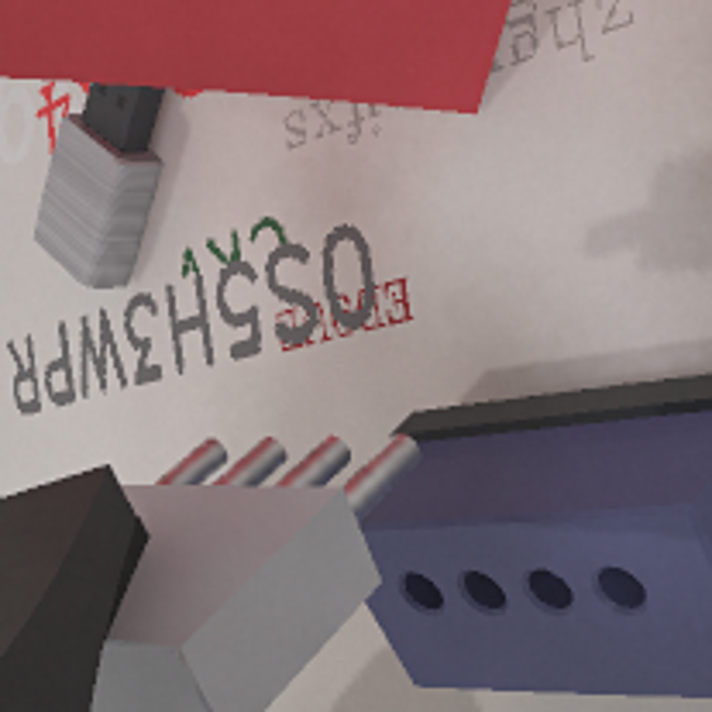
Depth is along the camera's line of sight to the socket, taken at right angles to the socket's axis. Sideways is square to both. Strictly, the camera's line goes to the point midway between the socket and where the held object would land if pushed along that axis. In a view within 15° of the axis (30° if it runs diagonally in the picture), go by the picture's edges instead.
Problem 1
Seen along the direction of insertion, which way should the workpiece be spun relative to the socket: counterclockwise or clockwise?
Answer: It should be spun counterclockwise.
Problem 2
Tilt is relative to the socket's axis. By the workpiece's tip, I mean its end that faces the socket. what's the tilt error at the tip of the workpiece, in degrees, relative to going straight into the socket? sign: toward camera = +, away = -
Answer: -4.4°
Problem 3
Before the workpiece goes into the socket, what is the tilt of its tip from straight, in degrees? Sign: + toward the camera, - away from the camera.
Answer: -4.4°
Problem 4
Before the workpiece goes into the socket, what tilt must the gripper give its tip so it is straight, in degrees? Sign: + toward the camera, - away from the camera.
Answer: +4.4°
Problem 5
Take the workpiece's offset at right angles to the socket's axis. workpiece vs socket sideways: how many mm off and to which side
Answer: 23 mm, left
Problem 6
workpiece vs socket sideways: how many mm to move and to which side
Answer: 23 mm, right
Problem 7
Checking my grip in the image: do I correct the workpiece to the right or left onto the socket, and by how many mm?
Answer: Right, 23 mm
